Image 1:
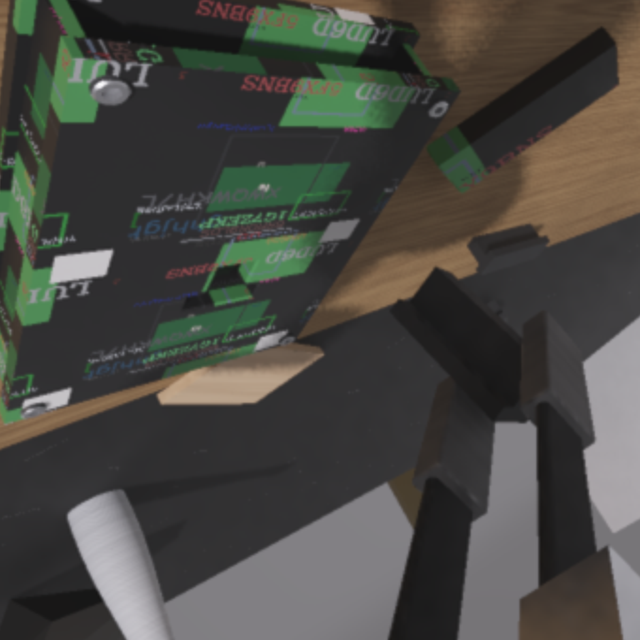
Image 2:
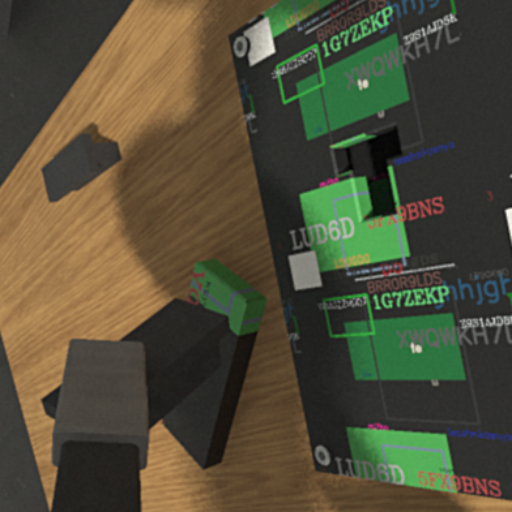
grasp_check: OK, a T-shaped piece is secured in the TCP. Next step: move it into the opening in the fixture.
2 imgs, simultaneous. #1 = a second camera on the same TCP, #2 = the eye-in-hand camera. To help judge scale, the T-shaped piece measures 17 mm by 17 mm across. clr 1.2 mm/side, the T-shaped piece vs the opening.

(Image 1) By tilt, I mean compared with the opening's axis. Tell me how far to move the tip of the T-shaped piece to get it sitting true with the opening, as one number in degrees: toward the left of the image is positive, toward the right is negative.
-8°

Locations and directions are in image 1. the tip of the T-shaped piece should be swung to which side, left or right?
right

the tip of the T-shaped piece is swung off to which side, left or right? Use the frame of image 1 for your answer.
left

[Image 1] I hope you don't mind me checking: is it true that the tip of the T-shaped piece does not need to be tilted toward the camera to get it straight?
No

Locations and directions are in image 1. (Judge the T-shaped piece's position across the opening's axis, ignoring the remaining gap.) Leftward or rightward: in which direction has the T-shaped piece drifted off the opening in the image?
Rightward

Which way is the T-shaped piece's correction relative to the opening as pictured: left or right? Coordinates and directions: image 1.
Left

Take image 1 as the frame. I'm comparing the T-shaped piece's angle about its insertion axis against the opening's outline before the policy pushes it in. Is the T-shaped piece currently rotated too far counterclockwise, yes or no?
No.
